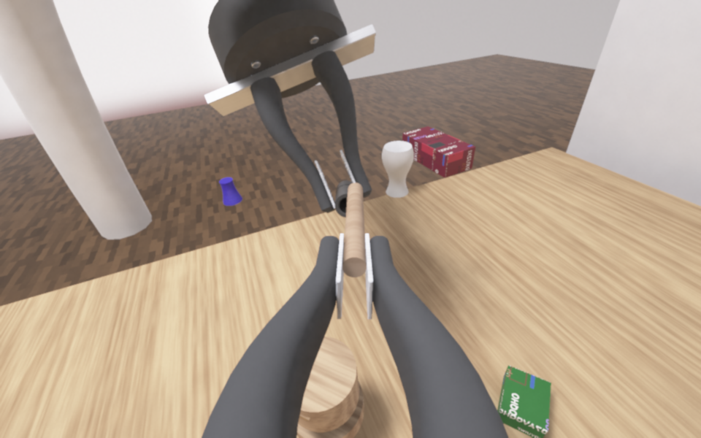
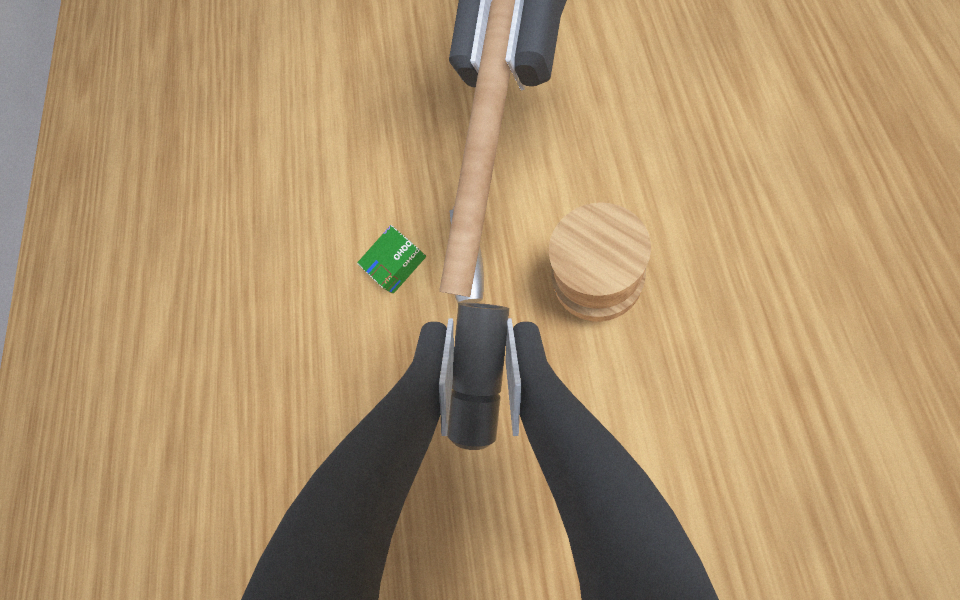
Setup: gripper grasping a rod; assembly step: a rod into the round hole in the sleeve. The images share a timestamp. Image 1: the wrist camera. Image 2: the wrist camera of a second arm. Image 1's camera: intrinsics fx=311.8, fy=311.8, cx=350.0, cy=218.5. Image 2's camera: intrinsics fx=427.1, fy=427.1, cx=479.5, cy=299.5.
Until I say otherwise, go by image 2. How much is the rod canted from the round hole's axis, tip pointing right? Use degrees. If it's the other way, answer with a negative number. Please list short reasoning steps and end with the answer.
Tip at (454, 294)
50 mm back along its center line: (489, 97)
If it were straight, that would be at (473, 86)
The difference has a component of 17.2 px right
At about 4.09 px/mm, that's 17.2 / 4.09 = 4.2 mm
Its tail end leans asin(4.2 / 50) = 5° that way, so its tip points left
Final answer: -5
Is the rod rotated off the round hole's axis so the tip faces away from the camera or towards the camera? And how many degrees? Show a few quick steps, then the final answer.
If it were straight, the rod would be seen about 86° from end-on
It's seen about 91° from end-on
Its tail end leans 91 - 86 = 5° away from the camera, so its tip points towards the camera
Final answer: towards, 5°
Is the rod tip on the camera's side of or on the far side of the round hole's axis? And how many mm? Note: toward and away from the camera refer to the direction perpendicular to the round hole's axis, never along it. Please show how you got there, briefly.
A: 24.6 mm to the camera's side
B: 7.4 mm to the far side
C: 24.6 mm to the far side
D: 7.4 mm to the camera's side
Image 2: tip at (454, 294), round hole at (483, 305)
Image 1: tip at (355, 189), round hole at (347, 205)
Let g be the gap along the axis, d the offset away from image 2's camera, and s the offset to the right in image 2
s ≈ -7.7 mm
In image 2 it looks 2.2 mm out along the axis: 1.0 g + 0.1 d = 2.2
In image 1 it looks -8.4 mm out along the axis: 0.28 g + 0.9 d + 0.33 s = -8.4
Solving: g = 2.9 mm, d = -7.4 mm
Final answer: D
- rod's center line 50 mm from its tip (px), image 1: (354, 233)
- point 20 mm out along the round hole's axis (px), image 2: (490, 230)
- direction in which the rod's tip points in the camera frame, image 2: [-0.18, 0.98, -0.01]
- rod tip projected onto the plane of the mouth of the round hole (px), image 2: (453, 306)
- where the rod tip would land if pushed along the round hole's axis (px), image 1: (355, 188)
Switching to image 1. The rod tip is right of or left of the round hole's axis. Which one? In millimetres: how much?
right, 4.3 mm
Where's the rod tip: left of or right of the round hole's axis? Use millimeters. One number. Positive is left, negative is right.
-4.3
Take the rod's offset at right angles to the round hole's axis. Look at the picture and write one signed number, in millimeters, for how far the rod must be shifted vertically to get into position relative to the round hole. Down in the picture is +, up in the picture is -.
+9.8 mm
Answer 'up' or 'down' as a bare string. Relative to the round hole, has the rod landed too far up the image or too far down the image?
up
